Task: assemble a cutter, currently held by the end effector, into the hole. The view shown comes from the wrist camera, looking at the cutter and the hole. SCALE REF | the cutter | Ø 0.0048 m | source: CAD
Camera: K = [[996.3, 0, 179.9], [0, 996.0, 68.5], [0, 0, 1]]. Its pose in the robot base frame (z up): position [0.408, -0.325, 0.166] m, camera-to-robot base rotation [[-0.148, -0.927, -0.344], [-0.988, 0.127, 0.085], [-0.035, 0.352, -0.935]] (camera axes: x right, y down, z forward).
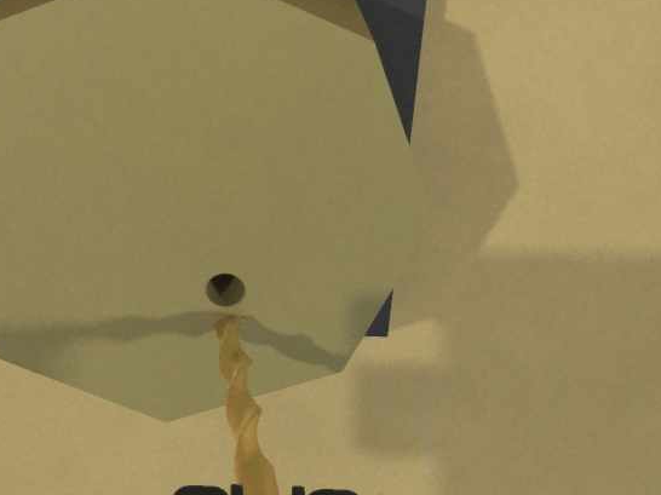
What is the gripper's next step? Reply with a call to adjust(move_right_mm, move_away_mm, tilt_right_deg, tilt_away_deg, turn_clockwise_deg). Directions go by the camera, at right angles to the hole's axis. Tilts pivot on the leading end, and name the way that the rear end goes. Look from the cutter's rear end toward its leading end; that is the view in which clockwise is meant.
adjust(-0.6, -5.4, -4, 6, 0)
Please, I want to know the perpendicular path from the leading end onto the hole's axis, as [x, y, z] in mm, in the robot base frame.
[5.5, -0.1, 0.0]
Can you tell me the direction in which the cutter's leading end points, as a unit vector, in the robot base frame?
[-0.09, 0.09, -0.99]
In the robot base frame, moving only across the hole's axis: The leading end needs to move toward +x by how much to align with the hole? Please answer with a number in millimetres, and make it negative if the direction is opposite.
5.5
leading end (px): (229, 322)
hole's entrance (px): (225, 291)
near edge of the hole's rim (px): (224, 274)
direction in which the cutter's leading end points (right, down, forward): [-0.04, -0.25, 0.97]
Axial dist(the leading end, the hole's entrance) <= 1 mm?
yes
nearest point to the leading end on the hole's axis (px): (225, 292)
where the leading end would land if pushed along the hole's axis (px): (229, 321)
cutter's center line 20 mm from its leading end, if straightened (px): (230, 410)
